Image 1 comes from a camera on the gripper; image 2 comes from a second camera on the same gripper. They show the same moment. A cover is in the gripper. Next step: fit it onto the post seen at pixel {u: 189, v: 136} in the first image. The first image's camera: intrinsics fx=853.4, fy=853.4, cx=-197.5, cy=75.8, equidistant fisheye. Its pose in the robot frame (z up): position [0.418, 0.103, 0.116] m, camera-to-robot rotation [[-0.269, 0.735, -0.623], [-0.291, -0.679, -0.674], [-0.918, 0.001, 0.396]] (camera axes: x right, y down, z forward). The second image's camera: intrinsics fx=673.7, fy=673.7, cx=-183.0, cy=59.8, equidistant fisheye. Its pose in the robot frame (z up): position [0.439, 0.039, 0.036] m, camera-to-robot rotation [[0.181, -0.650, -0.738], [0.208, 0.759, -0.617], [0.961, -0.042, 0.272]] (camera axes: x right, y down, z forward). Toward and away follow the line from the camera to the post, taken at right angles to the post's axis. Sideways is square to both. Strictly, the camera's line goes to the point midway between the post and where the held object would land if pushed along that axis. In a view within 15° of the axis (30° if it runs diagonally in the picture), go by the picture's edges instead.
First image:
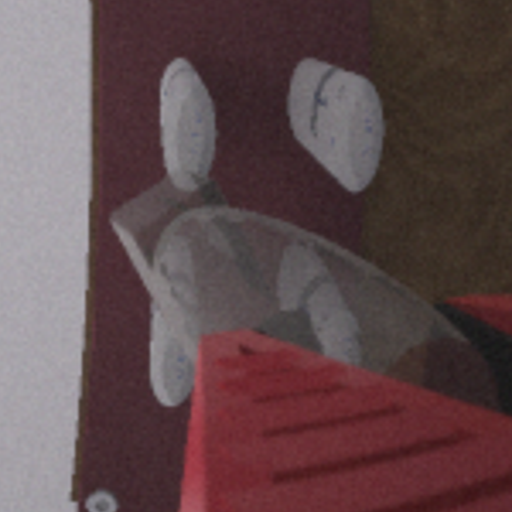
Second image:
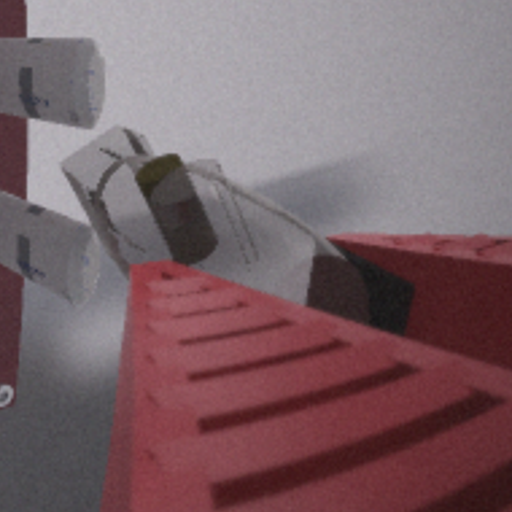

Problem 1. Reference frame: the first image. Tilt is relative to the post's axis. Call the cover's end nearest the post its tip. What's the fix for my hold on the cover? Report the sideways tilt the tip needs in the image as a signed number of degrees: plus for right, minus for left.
20°

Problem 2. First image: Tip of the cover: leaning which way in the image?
Left

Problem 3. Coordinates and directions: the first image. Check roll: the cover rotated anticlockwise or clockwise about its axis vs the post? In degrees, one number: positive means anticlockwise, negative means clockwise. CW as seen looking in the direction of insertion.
30

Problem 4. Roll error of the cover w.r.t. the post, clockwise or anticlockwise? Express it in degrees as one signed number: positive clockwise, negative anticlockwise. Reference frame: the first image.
-30

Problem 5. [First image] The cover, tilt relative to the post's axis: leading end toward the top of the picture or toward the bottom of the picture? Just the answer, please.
Down

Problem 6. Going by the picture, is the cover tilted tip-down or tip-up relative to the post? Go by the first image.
tip-down

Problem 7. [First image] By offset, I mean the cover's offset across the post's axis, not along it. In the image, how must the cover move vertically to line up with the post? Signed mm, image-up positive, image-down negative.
+14.9 mm

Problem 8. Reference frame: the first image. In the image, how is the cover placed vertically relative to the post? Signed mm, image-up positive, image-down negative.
-14.9 mm

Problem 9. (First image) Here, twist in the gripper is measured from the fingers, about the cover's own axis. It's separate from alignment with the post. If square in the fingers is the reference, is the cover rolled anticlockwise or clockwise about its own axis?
Anticlockwise
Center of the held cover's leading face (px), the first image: (179, 252)
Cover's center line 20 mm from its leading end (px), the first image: (240, 298)
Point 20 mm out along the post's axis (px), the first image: (197, 164)
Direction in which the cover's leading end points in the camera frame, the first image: [0.06, -0.06, 1.00]
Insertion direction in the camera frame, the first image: [0.39, -0.08, 0.91]
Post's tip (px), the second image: (90, 269)
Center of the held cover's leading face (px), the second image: (115, 192)
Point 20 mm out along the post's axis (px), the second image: (166, 305)
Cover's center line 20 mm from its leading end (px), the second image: (163, 227)
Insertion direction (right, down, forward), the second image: [-0.27, -0.03, 0.96]
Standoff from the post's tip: 4.4 mm
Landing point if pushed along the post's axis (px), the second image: (98, 187)
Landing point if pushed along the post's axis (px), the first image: (178, 243)
